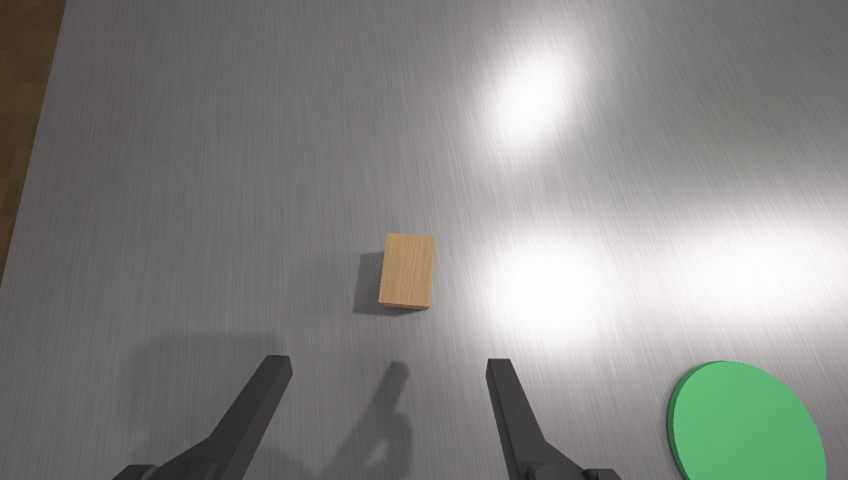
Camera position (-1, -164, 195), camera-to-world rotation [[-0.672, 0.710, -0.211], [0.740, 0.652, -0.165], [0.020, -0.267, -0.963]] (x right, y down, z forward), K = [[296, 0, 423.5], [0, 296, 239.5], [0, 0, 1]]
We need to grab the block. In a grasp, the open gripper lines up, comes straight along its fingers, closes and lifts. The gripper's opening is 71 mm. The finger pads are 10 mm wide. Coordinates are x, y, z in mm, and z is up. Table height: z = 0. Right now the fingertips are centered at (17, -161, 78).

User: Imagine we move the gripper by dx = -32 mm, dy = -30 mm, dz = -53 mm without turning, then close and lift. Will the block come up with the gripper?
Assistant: Yes.

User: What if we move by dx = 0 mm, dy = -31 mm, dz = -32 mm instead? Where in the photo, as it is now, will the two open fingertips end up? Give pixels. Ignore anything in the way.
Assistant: (275, 309) and (422, 312)

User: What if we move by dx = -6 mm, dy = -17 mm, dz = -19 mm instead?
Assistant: (295, 320) and (456, 322)

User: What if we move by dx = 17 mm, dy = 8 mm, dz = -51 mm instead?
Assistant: (317, 390) and (456, 391)

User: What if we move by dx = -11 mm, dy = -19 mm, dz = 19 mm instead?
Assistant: (252, 304) and (476, 308)

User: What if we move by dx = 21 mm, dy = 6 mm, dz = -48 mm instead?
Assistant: (306, 394) and (448, 396)

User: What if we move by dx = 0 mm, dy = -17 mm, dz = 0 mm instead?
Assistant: (261, 332) and (451, 335)
